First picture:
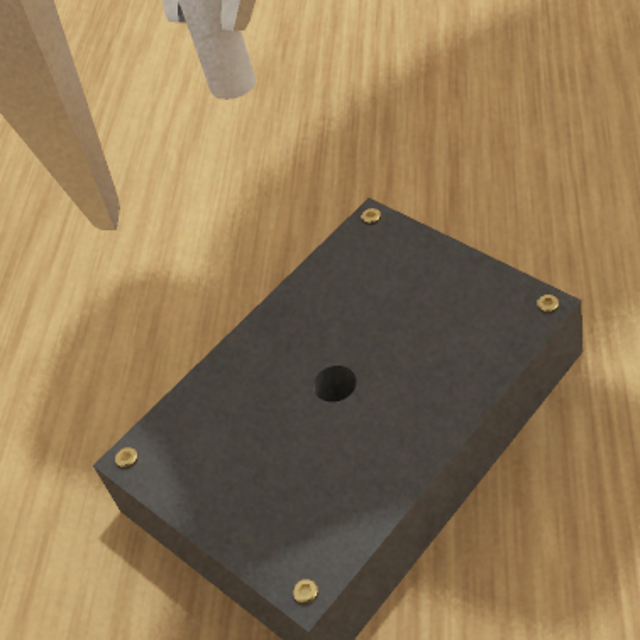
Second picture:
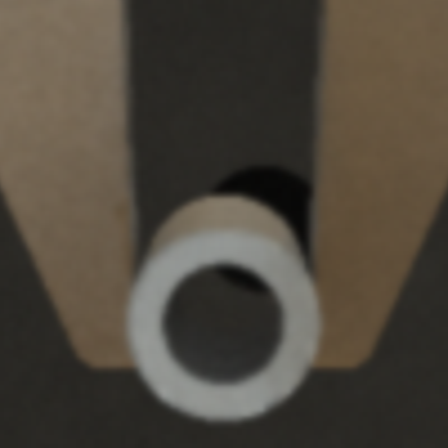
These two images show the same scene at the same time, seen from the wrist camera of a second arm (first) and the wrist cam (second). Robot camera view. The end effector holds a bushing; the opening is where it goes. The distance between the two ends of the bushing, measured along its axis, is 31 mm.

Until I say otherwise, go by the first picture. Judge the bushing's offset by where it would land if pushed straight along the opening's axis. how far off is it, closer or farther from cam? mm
farther, 1.7 mm
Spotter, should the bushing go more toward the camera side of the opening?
Yes
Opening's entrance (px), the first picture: [334, 383]
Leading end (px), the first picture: [232, 83]
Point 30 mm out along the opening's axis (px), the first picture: [310, 298]
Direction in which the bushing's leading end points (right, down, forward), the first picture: [0.15, 0.68, 0.72]
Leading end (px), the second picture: [224, 275]
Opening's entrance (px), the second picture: [264, 229]
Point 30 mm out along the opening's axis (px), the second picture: [269, 239]
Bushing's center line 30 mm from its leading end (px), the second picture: [223, 322]
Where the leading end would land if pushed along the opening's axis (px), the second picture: [224, 232]
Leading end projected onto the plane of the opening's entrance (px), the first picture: [322, 381]
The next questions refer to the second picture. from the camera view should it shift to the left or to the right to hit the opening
to the right
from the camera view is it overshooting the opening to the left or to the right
to the left
